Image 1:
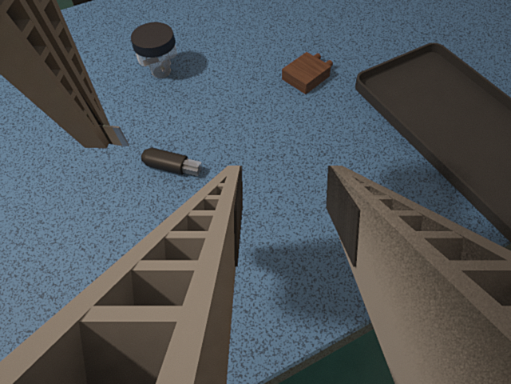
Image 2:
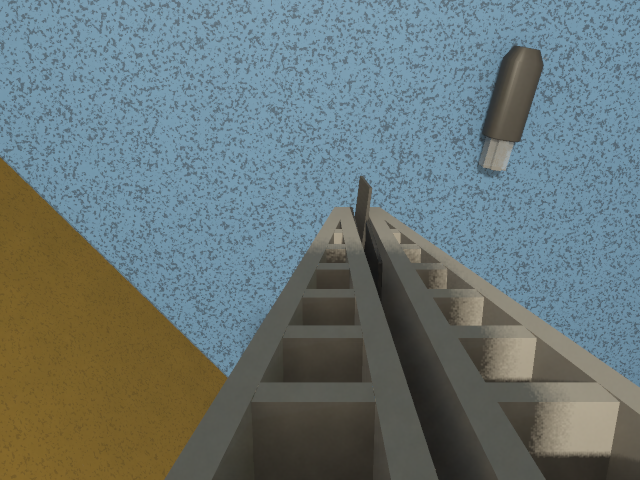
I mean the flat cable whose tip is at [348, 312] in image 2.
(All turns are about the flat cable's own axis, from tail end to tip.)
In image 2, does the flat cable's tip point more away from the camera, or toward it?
Away

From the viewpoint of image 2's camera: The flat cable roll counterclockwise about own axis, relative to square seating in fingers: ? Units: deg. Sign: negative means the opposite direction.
4
